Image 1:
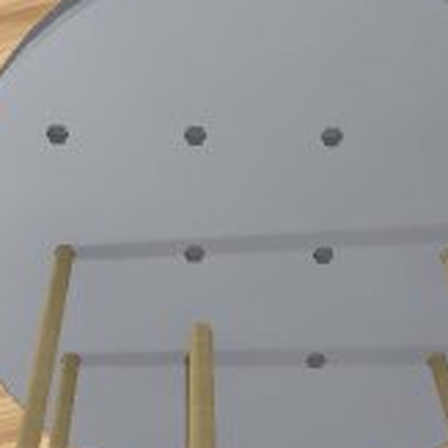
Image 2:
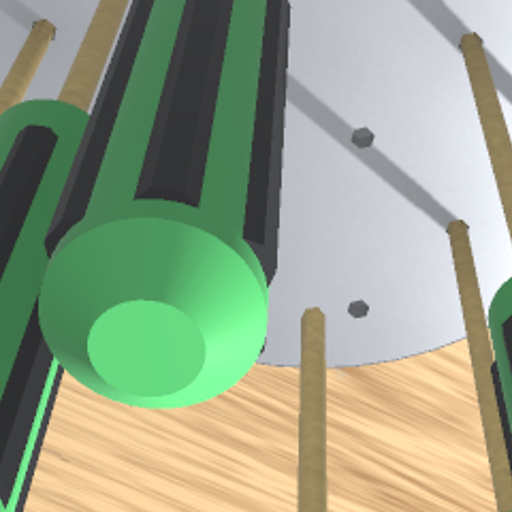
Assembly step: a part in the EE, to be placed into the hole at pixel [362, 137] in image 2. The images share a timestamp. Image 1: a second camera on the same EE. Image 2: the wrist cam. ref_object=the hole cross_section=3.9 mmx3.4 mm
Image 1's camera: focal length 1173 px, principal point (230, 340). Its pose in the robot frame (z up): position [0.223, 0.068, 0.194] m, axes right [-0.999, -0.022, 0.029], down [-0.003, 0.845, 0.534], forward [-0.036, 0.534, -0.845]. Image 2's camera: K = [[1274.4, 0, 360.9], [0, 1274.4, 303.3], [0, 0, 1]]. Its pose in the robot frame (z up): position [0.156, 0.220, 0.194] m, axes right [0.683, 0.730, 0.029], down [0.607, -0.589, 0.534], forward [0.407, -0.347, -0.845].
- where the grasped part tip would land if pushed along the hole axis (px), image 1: (199, 203)
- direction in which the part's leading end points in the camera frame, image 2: [-0.03, -0.53, 0.84]
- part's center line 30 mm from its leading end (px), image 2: (312, 460)
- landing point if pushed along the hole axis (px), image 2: (314, 174)

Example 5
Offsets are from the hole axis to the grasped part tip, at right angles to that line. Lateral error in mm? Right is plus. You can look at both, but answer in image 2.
-7.9 mm

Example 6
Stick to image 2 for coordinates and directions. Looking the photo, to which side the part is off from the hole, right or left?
Left
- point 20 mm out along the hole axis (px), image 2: (367, 196)
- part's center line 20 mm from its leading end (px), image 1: (202, 413)
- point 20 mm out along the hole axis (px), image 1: (195, 312)

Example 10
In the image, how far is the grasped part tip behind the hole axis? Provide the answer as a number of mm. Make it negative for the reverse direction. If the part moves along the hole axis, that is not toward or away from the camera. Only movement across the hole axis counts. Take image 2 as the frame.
6.1
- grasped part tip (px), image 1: (201, 331)
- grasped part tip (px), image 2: (313, 315)
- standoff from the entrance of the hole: 41.7 mm
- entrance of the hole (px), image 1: (194, 254)

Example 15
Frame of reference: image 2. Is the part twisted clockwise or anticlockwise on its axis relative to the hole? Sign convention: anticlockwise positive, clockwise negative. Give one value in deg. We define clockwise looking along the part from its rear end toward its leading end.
-7.5

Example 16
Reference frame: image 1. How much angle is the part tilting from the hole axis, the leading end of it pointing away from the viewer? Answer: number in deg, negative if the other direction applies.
0.0
